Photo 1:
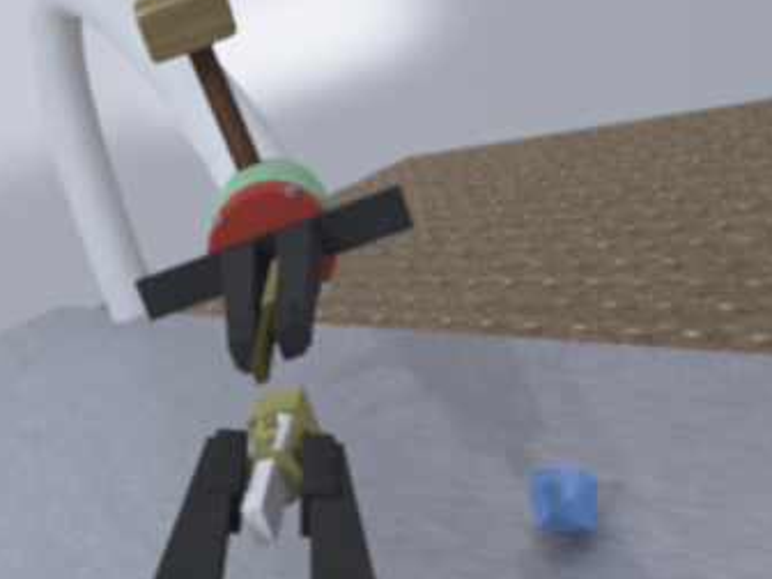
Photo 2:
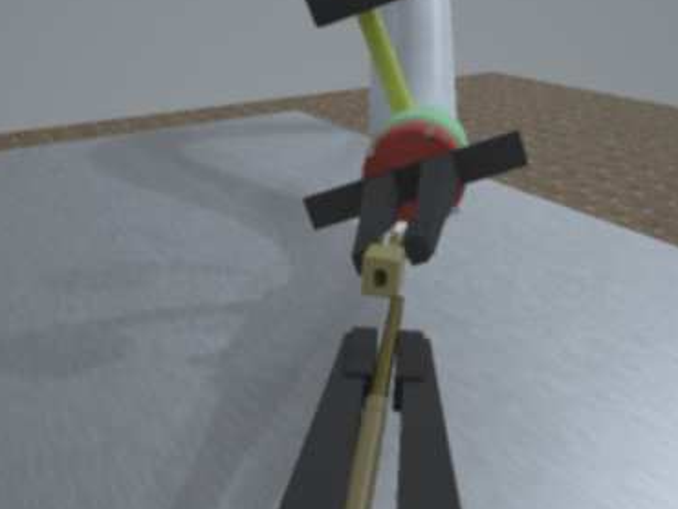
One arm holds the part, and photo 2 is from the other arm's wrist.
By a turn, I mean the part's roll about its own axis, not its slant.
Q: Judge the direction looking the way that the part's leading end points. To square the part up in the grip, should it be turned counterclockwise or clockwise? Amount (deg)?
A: 22 degrees clockwise
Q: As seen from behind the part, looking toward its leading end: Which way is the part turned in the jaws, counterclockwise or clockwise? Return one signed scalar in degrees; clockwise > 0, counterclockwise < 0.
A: -22
